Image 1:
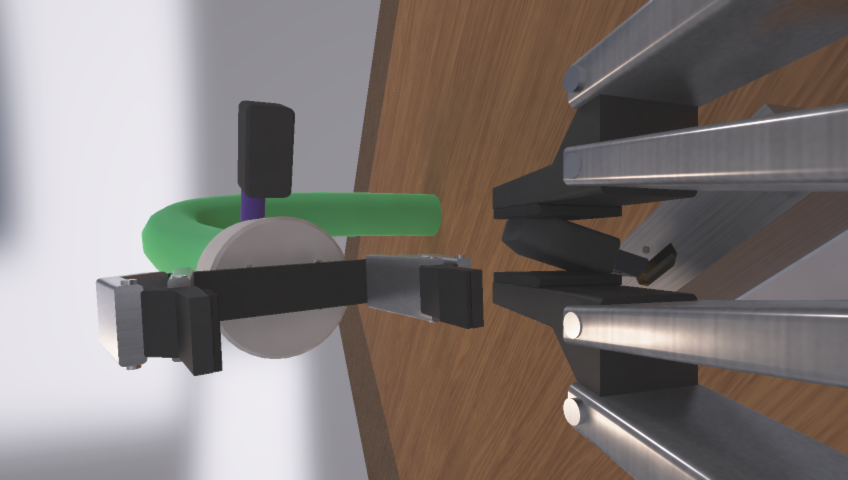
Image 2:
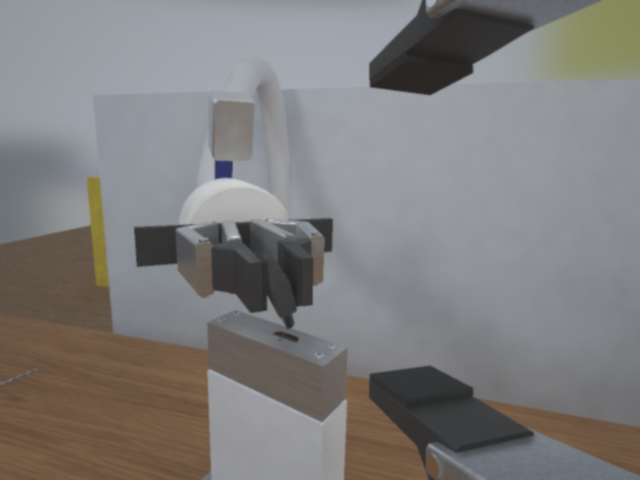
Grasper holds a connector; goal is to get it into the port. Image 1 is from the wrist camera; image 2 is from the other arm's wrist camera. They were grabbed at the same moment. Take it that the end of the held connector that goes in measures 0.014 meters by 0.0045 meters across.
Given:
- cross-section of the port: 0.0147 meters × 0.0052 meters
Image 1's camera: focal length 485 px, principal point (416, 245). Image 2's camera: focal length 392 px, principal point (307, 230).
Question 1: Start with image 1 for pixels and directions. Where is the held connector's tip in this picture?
(629, 268)
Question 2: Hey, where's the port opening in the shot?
(656, 267)
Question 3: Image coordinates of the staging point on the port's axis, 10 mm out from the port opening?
(623, 268)
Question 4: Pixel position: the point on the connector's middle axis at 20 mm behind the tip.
(555, 243)
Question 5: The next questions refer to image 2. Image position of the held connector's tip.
(287, 319)
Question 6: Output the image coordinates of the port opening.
(286, 336)
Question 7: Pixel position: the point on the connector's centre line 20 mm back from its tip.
(276, 285)
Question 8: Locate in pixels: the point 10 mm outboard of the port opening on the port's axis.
(287, 316)
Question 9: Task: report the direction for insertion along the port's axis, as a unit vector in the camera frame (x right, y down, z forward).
[-0.02, 0.98, 0.20]
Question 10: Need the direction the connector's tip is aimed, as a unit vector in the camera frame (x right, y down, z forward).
[0.20, 0.87, 0.45]
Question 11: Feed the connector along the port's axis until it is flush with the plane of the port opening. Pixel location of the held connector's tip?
(286, 336)
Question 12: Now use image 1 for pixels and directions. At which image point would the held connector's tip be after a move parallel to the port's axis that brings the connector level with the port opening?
(656, 267)
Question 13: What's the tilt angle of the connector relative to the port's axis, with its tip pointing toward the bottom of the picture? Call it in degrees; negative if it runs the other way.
+18
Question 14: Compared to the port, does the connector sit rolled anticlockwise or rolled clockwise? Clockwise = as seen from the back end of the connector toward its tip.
clockwise
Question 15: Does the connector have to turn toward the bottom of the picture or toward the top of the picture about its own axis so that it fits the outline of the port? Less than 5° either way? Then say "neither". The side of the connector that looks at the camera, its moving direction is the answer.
up
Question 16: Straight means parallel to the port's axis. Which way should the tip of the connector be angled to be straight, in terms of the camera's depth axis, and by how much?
Away from the camera, 10°
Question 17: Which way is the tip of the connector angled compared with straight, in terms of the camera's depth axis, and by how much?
Toward the camera, 10°
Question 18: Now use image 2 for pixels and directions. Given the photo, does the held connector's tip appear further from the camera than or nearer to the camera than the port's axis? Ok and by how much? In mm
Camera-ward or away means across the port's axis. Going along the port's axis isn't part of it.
0.0 mm
